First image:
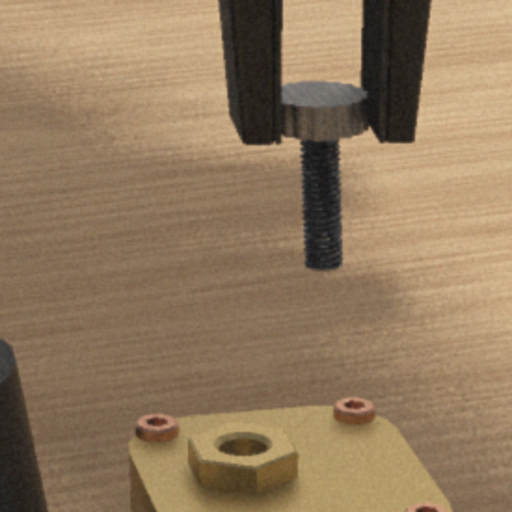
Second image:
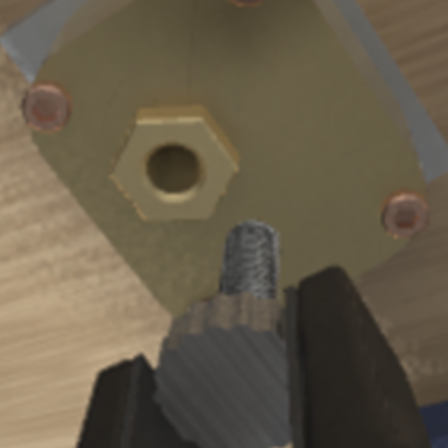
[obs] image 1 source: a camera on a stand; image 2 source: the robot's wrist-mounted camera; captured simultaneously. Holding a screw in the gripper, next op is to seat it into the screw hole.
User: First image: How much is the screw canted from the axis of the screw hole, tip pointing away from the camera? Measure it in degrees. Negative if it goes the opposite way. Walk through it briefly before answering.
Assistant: Tip at (323, 265)
20 mm back along its center line: (319, 136)
If it were straight, that would be at (325, 136)
The difference has a component of 0.8 px away from the camera
At about 2.09 px/mm, that's 0.8 / 2.09 = 0.4 mm
Its rear end leans asin(0.4 / 20) = 1° that way, so its tip points toward the camera
So: -1

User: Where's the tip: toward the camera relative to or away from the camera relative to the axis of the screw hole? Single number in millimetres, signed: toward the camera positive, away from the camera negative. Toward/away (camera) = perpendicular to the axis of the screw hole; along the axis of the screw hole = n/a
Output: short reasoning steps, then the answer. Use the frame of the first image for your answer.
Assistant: The first image: tip at (323, 265), screw hole at (243, 443)
The second image: tip at (253, 243), screw hole at (173, 172)
Let g be the gap along the axis, d the offset away from the first image's camera, and s the offset to the right in the first image
s ≈ 12.0 mm
In the first image it looks 26.9 mm out along the axis: 0.91 g + 0.42 d - 0.01 s = 26.9
In the second image it looks 6.1 mm out along the axis: 0.44 g - 0.78 d - 0.44 s = 6.1
Solving: g = 28.9 mm, d = 1.7 mm
So: -1.7

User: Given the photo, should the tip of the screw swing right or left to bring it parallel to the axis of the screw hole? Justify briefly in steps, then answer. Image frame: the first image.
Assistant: Tip at (323, 265)
20 mm back along its center line: (319, 136)
If it were straight, that would be at (325, 136)
The difference has a component of 5.7 px left
At about 6.94 px/mm, that's 5.7 / 6.94 = 0.8 mm
Its rear end leans asin(0.8 / 20) = 2° that way, so its tip points right
So: left

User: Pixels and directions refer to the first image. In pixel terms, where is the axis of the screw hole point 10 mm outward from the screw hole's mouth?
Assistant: (242, 384)

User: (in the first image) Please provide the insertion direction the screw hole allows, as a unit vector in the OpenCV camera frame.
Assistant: [-0.10, 0.88, 0.46]

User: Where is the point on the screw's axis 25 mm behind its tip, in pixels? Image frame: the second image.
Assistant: (238, 384)

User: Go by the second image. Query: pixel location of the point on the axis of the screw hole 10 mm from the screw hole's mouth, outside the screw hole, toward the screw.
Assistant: (167, 207)

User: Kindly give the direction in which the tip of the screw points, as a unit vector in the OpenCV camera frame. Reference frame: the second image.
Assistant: [0.05, -0.36, 0.93]

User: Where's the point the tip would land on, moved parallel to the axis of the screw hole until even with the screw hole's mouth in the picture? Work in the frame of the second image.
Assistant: (254, 133)

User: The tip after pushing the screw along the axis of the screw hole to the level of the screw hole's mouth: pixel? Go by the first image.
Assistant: (321, 440)
